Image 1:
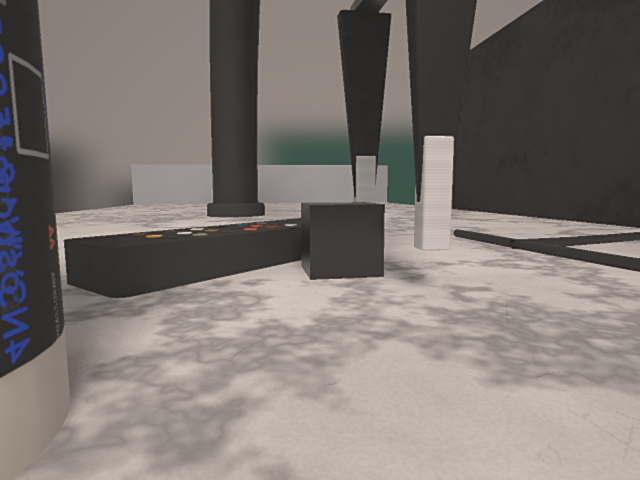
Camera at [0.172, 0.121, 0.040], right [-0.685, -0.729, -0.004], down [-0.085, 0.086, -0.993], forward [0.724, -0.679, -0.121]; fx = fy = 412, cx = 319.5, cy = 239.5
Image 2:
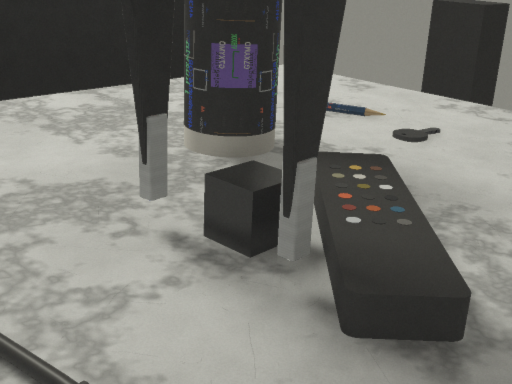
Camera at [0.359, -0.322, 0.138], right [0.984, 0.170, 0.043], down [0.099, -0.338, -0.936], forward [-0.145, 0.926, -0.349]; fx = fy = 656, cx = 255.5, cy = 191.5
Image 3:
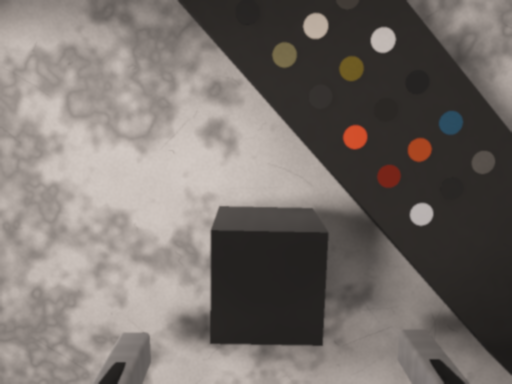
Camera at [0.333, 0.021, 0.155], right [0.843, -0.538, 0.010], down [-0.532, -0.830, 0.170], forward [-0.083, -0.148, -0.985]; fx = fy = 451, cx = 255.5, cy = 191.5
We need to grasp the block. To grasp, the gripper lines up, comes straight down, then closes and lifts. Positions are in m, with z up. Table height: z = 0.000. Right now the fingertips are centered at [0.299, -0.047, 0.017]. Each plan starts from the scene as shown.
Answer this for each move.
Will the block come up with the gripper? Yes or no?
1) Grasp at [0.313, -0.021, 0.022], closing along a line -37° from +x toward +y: Yes
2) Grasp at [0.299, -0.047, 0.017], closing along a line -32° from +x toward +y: No
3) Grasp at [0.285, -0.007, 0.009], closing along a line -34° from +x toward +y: No
